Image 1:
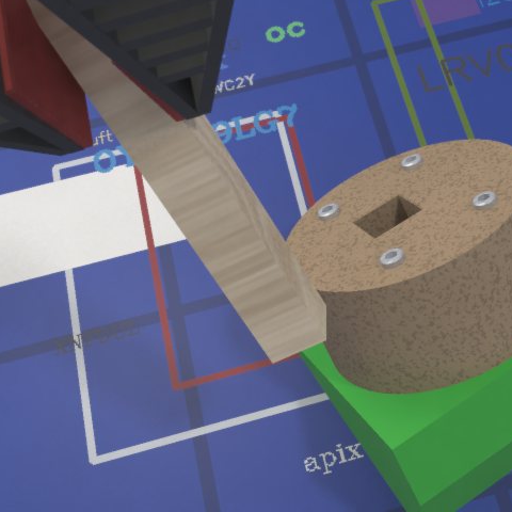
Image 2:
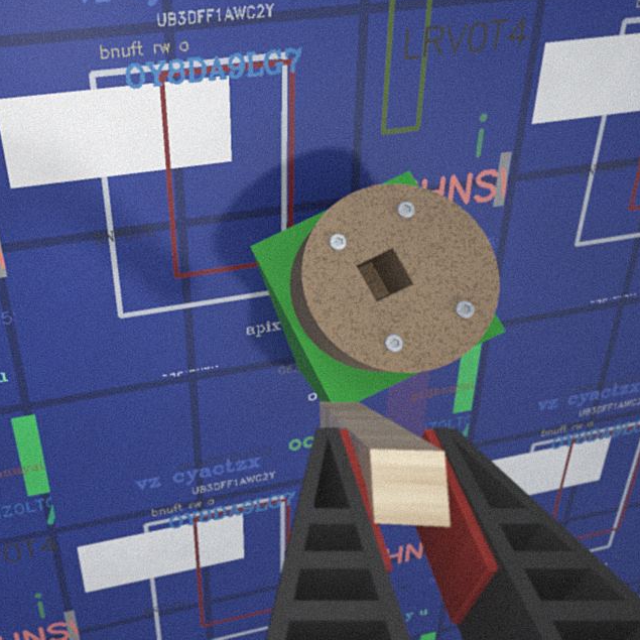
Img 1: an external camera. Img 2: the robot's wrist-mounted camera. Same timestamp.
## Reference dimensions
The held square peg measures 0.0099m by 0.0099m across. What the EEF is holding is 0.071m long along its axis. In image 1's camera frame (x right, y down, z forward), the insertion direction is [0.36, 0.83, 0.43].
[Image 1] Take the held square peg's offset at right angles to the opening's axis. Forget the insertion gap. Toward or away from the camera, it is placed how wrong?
Too much toward the camera
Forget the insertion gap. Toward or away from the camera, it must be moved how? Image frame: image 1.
Away from the camera
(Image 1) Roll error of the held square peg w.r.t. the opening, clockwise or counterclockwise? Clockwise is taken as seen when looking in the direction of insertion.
Clockwise
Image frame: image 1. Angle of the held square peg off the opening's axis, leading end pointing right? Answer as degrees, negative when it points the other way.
5
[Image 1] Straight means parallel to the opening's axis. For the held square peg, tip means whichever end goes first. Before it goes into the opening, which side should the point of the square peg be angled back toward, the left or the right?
It should be angled back toward the left.
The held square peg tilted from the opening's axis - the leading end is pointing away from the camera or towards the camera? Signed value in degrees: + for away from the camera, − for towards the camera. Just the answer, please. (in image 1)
1
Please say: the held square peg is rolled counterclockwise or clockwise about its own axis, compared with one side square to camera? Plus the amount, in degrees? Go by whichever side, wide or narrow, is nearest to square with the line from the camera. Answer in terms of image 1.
20° clockwise
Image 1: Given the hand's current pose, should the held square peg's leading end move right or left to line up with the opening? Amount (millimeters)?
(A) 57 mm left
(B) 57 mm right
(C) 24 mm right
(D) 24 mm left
C
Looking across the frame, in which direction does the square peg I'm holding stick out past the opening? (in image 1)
To the left.
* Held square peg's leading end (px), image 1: (300, 333)
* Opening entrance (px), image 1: (386, 215)
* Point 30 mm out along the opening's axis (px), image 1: (328, 85)
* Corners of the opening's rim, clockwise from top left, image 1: (352, 221), (397, 193), (422, 208), (375, 237)
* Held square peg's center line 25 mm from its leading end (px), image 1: (224, 220)
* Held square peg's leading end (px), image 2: (340, 421)
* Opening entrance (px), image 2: (385, 274)
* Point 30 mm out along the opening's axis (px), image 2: (424, 253)
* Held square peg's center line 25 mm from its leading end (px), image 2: (355, 436)
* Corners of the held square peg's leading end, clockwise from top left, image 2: (319, 401), (358, 402), (361, 441), (321, 440)
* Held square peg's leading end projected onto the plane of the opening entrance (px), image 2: (336, 420)
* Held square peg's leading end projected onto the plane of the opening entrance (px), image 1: (310, 353)
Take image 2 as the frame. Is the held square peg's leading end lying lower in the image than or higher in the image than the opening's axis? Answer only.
Lower
